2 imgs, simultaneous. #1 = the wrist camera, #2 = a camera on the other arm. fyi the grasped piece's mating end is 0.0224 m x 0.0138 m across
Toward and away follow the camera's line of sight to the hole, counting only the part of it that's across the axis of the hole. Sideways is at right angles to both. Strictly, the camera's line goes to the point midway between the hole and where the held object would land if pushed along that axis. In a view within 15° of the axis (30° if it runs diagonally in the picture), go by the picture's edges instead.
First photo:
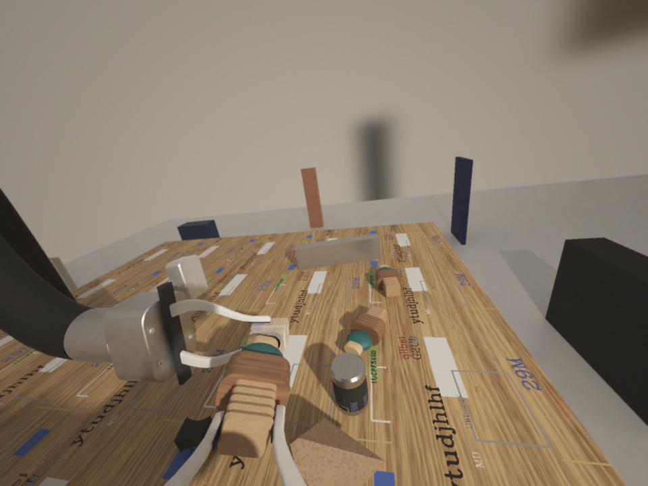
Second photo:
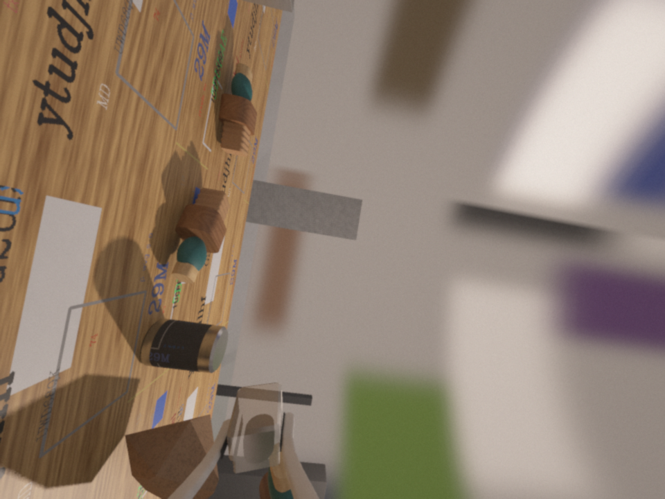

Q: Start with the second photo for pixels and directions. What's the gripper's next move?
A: Swing the grasped piece's rear end 2° left and 6° closer to the camera, pivoting on its tip. Twist it 16° counterclockwise, as seen from its rear end. Shift the grasped piece 11.7 mm left and 1.3 mm closer to the camera. Then guide it straight in.
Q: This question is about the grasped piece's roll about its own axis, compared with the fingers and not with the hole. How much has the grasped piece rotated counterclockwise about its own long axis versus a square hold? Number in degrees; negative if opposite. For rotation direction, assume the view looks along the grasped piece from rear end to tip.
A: -16
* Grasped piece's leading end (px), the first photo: (264, 343)
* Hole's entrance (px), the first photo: (266, 343)
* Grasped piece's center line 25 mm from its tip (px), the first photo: (260, 363)
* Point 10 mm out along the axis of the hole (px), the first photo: (264, 350)
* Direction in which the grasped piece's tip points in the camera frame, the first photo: [-0.11, -0.18, 0.98]
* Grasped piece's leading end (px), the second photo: (282, 459)
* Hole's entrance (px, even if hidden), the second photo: (259, 441)
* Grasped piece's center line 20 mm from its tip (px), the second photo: (284, 482)
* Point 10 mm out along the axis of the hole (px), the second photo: (261, 457)
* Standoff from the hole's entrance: 16.9 mm
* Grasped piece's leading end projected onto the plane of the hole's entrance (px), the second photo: (281, 434)
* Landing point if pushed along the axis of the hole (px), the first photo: (269, 331)
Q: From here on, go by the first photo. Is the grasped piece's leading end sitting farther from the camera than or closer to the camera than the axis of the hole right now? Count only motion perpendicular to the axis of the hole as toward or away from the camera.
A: Closer
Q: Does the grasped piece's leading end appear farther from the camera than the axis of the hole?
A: No
